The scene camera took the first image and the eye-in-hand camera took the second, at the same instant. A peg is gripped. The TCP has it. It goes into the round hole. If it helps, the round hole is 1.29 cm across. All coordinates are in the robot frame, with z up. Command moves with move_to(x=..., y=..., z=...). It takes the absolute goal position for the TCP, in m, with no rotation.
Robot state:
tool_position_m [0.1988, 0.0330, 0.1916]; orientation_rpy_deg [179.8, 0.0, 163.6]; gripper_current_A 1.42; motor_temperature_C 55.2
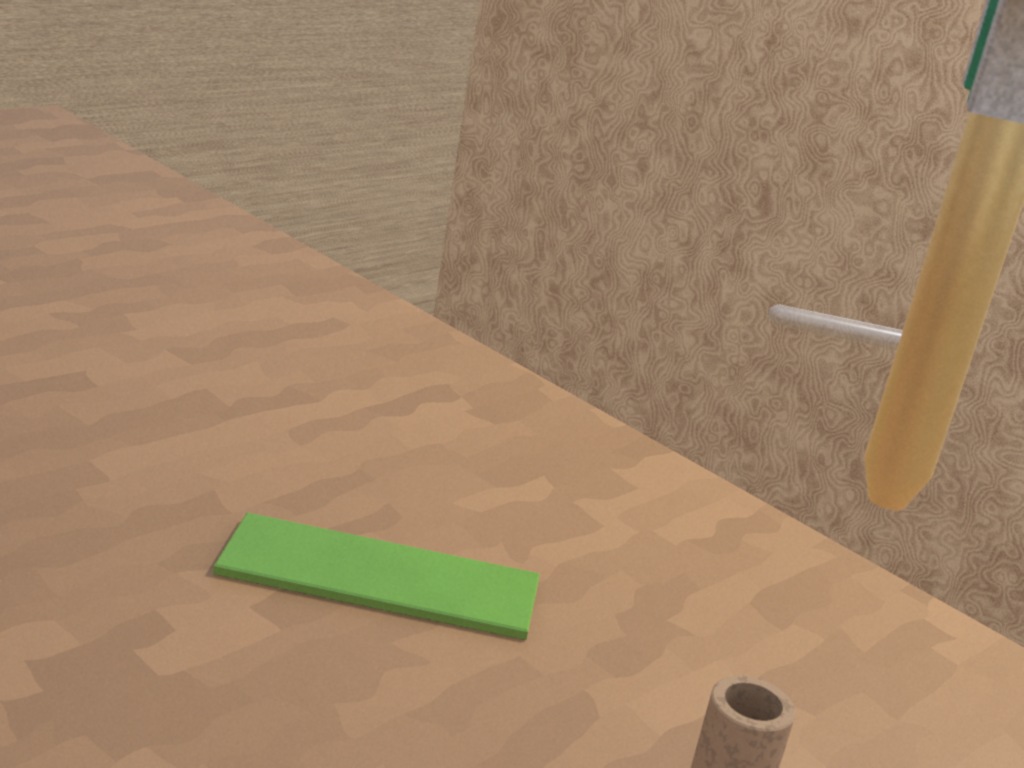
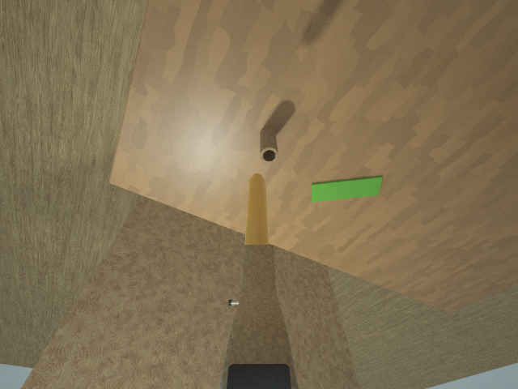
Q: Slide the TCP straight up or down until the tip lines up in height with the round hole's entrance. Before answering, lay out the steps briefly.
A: Now at [0.1988, 0.0330, 0.1916]
Move by [0.0000, 0.0000, -0.0638]
x: 0.1988 + 0.0000 = 0.1988
y: 0.0330 + 0.0000 = 0.0330
z: 0.1916 - 0.0638 = 0.1278
Final answer: move_to(x=0.1988, y=0.0330, z=0.1278)
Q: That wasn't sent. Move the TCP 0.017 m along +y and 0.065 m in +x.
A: move_to(x=0.2638, y=0.0500, z=0.1916)
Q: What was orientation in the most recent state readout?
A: [179.8, 0.0, 163.6]
